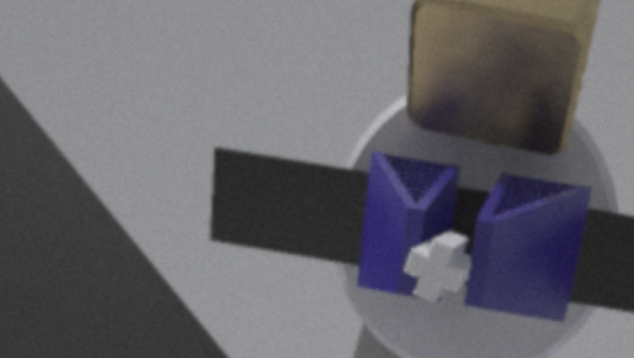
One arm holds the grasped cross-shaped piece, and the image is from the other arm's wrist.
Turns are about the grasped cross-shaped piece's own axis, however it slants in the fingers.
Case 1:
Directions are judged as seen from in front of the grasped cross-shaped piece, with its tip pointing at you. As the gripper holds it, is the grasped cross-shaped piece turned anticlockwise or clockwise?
clockwise
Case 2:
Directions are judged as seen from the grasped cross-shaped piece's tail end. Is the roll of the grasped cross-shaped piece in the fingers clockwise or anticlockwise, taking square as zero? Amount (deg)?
12° anticlockwise
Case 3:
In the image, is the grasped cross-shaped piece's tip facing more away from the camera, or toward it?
toward
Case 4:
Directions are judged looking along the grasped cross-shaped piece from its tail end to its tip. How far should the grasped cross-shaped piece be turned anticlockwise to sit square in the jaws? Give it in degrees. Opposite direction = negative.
-12
